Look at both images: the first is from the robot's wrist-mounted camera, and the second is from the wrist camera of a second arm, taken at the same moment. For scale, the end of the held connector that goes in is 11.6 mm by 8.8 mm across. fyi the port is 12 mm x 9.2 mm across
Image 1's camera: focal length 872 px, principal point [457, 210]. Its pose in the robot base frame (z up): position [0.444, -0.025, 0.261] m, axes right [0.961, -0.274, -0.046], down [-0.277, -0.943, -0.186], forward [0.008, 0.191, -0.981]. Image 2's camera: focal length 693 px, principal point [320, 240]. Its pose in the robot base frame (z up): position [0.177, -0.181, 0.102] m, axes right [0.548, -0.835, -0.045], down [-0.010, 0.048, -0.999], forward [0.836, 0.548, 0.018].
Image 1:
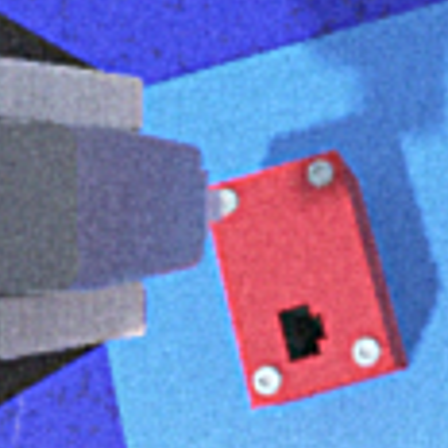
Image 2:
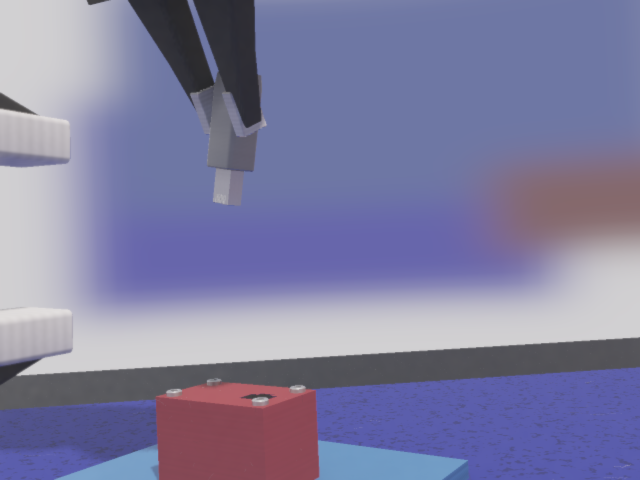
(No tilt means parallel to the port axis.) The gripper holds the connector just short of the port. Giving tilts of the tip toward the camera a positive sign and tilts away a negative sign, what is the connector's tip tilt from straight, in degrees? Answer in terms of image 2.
-8°

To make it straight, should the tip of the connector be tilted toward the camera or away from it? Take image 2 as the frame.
The tip should be tilted 8° toward the camera.

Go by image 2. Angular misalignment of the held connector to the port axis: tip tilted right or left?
Left

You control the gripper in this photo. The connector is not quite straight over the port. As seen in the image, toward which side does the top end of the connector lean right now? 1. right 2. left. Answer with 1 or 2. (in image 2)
1

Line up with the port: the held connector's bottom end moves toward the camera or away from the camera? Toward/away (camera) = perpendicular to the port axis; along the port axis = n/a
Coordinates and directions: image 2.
Toward

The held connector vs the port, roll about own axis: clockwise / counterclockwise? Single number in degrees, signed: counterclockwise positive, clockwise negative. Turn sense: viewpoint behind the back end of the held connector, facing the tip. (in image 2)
-16
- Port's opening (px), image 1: [299, 332]
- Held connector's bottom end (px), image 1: [188, 205]
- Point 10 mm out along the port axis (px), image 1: [289, 330]
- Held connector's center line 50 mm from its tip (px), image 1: [36, 207]
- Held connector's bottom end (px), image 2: [226, 204]
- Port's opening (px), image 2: [258, 397]
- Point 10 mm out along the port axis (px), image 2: [257, 372]
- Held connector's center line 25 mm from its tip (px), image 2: [232, 145]
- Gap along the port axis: 80.5 mm
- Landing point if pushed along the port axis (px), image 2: [234, 392]
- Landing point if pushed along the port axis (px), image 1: [299, 266]
